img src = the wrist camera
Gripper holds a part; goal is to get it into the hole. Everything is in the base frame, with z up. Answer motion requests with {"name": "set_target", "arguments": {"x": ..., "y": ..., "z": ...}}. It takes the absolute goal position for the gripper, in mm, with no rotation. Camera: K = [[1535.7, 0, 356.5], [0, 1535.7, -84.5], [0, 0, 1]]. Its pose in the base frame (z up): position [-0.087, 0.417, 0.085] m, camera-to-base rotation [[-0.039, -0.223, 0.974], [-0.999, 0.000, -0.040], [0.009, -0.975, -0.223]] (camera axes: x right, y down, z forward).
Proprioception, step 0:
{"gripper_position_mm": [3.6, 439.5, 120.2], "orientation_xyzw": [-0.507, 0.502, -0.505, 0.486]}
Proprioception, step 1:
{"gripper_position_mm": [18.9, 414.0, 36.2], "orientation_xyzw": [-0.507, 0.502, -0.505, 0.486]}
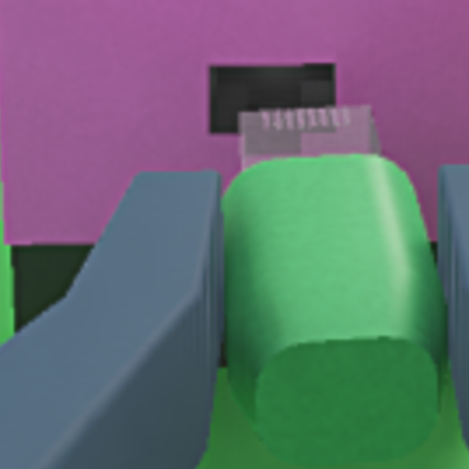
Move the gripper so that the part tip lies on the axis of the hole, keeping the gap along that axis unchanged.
{"name": "set_target", "arguments": {"x": 18.9, "y": 417.0, "z": 37.9}}

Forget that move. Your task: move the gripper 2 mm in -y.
{"name": "set_target", "arguments": {"x": 18.9, "y": 412.0, "z": 36.2}}

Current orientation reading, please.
[-0.507, 0.502, -0.505, 0.486]
